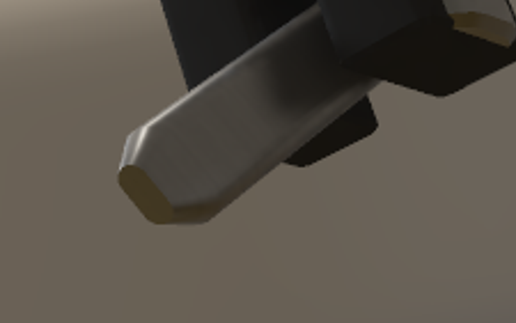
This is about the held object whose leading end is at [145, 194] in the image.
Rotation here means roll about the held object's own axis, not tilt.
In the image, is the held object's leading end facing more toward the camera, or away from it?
Toward

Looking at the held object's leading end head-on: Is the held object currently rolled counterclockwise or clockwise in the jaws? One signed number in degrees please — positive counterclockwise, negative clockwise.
5.7

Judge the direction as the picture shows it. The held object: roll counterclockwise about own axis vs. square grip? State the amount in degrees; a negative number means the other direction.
5.7

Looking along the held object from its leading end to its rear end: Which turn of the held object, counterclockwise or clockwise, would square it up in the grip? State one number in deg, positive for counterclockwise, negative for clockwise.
-5.7
